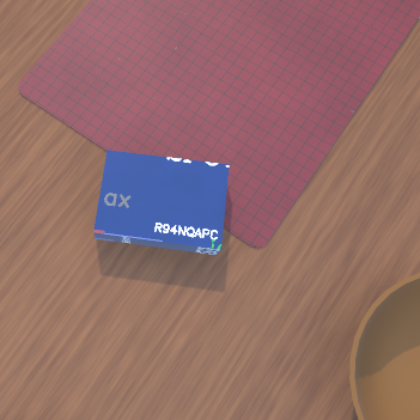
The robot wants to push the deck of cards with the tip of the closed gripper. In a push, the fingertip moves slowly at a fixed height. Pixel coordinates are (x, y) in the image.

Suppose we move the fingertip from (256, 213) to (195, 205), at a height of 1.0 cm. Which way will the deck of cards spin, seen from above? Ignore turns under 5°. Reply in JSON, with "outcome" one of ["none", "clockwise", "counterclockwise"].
{"outcome": "none"}
